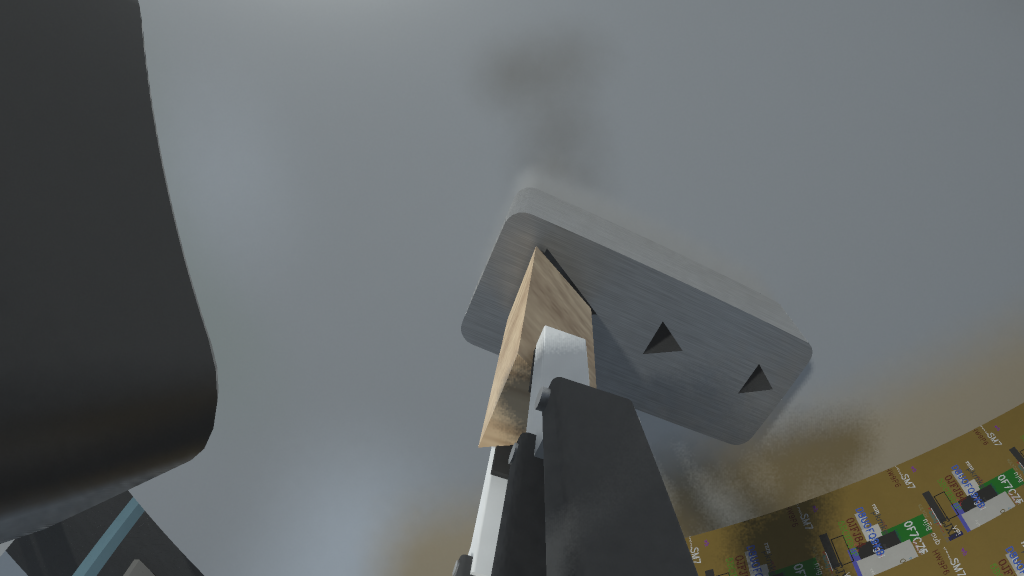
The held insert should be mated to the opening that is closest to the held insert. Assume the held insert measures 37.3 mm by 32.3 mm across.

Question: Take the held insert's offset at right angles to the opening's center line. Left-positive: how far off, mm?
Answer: 3.2 mm
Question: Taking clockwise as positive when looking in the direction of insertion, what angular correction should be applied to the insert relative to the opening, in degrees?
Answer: 3.6°
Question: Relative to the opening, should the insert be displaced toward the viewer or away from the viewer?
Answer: Away from the viewer
